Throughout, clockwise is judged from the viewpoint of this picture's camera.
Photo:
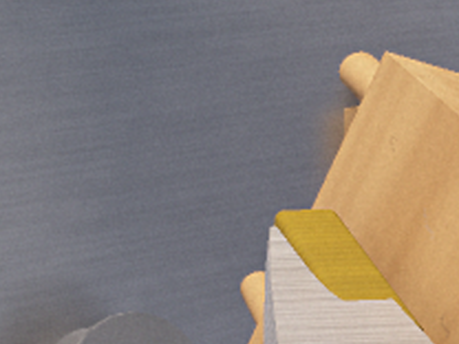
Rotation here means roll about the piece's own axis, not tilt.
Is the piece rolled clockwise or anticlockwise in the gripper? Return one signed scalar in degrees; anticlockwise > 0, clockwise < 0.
-17

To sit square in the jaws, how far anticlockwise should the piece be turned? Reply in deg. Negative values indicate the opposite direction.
17
